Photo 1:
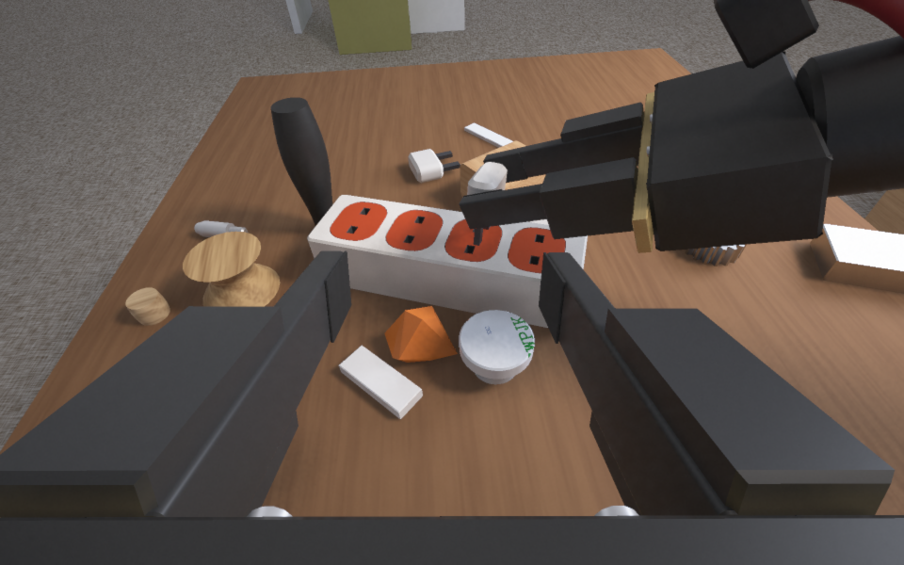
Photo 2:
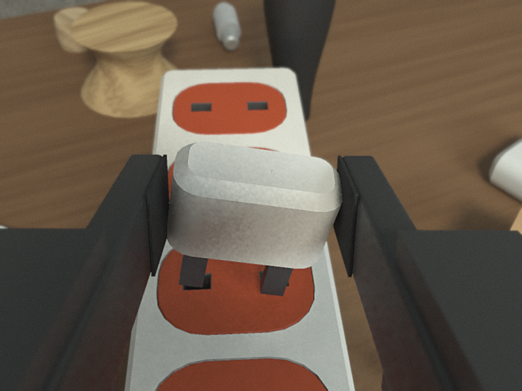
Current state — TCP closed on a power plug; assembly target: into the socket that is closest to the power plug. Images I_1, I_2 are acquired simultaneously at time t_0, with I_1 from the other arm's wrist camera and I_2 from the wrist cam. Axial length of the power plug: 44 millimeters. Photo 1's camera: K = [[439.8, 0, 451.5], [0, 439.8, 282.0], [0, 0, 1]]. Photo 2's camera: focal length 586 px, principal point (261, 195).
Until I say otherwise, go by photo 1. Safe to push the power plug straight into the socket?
Not yet. Tilt the power plug's top 4 degrees to the left and 9 degrees nearer to the camera, pivoting on its tip. Roll it 3 degrees anticlockwise, as seen from its top. Shift the power plug 5.6 mm to the left and 2.7 mm further from the camera. Then guide it straight in.

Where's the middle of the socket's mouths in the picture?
(473, 238)

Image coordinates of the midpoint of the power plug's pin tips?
(482, 235)

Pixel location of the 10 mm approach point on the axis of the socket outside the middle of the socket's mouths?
(473, 227)

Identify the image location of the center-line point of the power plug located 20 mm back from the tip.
(485, 208)

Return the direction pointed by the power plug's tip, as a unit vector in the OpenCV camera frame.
[-0.05, 0.80, 0.60]

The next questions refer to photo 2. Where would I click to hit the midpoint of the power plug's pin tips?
(231, 285)

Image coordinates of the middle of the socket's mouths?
(235, 280)

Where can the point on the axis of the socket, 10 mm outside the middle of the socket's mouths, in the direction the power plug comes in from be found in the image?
(235, 257)

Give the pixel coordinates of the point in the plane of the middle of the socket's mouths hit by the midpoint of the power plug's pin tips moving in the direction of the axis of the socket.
(231, 297)

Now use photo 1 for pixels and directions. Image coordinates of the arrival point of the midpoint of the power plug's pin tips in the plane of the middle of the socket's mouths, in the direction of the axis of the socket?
(482, 241)

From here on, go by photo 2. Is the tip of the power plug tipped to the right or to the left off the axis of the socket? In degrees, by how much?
left, 10 degrees
